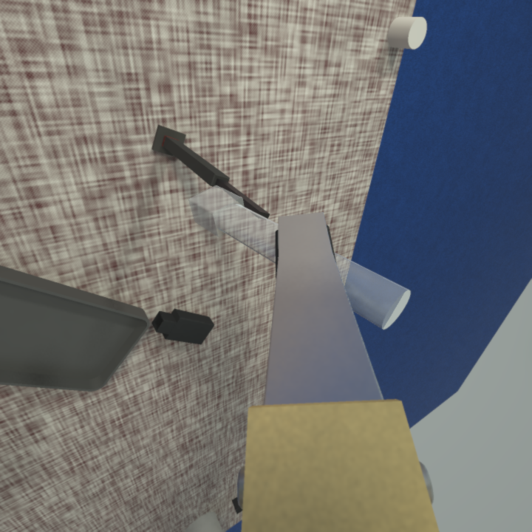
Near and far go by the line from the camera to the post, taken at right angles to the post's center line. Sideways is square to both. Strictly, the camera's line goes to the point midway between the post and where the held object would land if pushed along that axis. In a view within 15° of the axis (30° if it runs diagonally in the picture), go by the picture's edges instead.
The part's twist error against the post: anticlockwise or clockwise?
The twist error is anticlockwise.
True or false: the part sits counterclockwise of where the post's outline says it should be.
True.
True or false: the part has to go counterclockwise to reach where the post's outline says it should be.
False.
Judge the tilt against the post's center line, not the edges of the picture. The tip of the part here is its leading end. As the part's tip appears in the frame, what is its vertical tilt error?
Tip tilted down
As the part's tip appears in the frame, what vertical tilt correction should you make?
Tip tilted up
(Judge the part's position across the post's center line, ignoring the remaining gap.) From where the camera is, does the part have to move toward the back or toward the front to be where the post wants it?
back
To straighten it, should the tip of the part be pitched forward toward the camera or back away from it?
The tip should be pitched back away from the camera.
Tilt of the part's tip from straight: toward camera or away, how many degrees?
Toward, 6°
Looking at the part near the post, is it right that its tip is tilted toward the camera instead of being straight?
Yes
